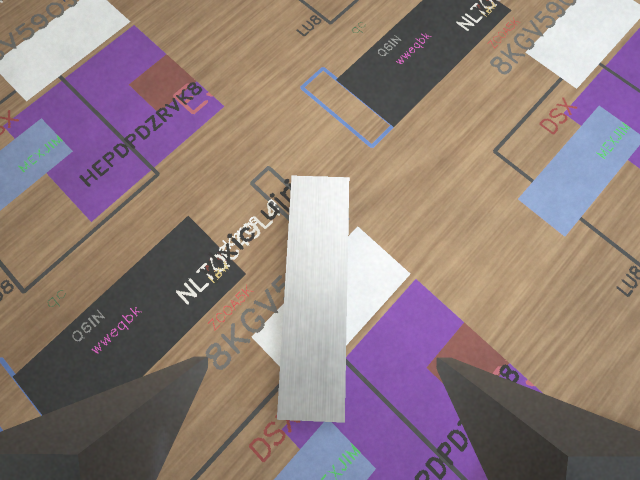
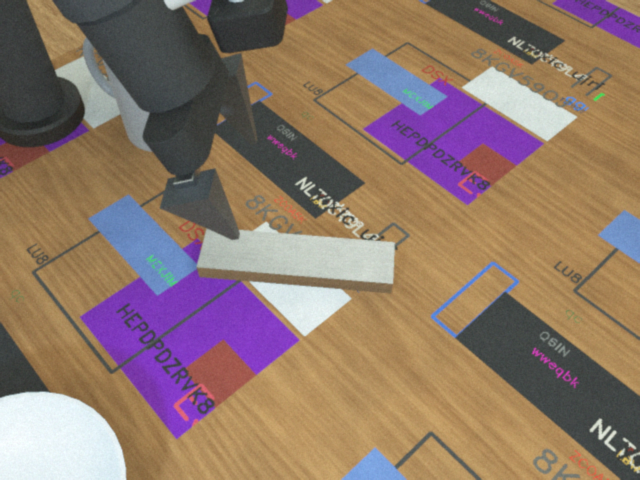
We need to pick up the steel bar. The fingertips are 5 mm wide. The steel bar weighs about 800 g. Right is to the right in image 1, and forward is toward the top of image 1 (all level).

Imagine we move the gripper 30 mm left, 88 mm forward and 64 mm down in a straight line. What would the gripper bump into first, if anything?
Nothing
